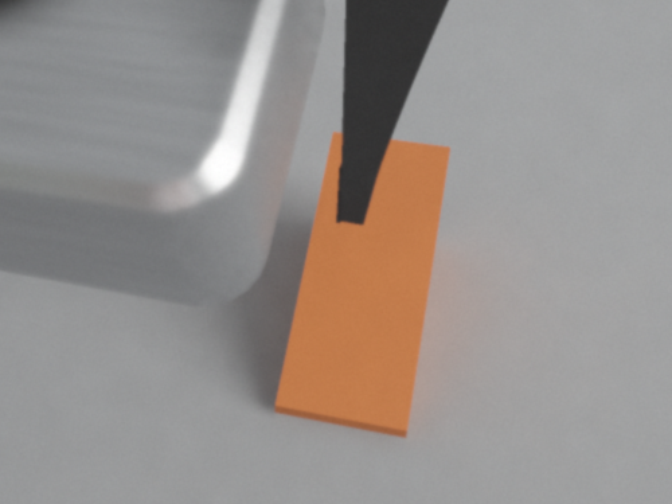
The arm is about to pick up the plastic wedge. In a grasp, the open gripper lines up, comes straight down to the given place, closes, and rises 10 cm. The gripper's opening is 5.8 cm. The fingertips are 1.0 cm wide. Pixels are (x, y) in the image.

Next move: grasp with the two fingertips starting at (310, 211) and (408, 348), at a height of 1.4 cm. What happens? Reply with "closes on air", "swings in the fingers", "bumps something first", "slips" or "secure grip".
bumps something first
